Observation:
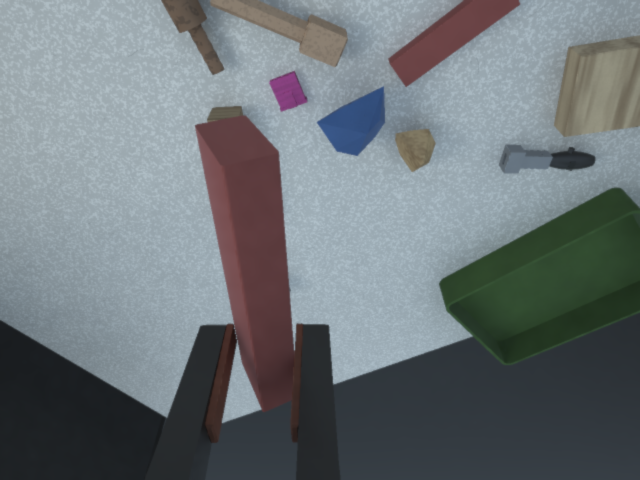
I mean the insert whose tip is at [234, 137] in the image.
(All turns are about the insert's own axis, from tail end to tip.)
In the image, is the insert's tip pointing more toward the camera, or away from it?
Toward
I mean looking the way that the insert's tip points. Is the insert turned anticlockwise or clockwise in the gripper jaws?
Clockwise
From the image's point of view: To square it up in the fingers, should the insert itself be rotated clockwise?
Yes
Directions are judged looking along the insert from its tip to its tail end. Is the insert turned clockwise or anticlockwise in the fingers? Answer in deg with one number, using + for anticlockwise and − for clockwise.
26
